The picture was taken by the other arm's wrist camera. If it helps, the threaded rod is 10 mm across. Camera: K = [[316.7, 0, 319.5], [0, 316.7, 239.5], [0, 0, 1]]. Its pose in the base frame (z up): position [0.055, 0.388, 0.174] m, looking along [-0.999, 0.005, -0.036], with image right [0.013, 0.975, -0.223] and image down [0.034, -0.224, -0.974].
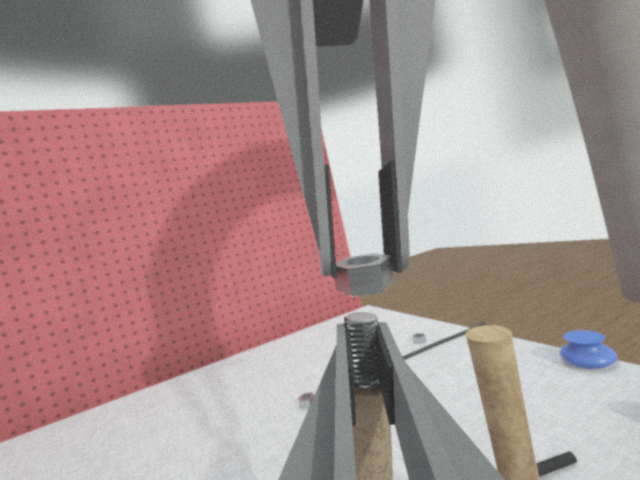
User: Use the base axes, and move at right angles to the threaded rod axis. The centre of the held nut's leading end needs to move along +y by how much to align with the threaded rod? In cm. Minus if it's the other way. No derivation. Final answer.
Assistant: -0.18

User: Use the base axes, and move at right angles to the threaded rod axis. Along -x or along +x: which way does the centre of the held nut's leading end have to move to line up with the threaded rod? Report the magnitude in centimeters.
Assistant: +x, 0.14 cm

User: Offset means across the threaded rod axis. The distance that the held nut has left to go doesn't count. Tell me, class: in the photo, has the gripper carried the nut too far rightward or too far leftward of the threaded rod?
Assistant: It has carried it too far rightward.

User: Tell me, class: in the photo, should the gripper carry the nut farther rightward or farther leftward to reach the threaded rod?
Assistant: It should carry it farther leftward.

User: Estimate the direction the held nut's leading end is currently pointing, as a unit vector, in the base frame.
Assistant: [-0.10, -0.05, -0.99]

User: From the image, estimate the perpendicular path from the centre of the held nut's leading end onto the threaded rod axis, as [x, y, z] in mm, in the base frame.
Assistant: [1.4, -1.8, 0.3]

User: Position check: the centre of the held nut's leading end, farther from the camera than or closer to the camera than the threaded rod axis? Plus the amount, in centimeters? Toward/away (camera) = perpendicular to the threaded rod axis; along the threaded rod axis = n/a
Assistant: farther, 0.16 cm

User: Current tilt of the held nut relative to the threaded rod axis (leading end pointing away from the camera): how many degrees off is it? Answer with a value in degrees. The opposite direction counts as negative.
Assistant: 7

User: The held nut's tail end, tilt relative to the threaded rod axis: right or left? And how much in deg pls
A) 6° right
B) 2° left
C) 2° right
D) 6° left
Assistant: D
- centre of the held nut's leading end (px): (365, 286)
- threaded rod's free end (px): (361, 315)
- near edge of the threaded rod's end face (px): (361, 320)
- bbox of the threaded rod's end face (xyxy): [346, 311, 377, 320]
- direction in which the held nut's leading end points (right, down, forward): [0.17, 0.98, 0.14]
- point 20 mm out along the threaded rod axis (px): (358, 251)
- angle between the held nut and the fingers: 8°
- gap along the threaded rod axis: 0.87 cm
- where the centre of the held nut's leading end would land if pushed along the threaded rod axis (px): (366, 314)
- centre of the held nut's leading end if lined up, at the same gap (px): (360, 287)
